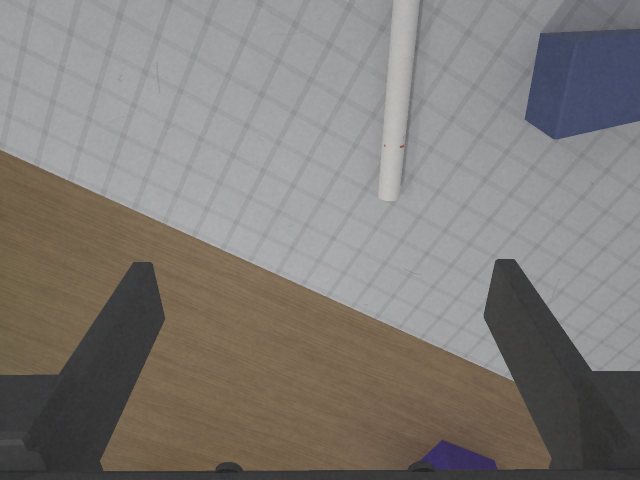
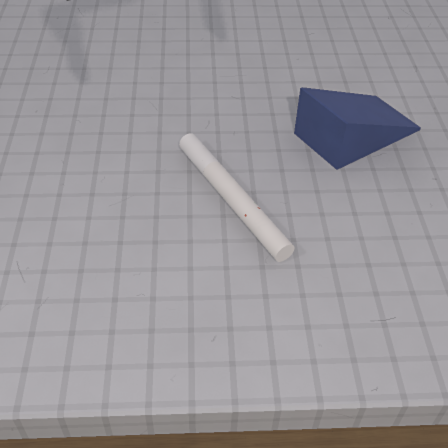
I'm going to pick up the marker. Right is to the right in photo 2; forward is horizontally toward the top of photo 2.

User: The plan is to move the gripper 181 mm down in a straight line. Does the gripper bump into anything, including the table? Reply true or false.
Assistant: false
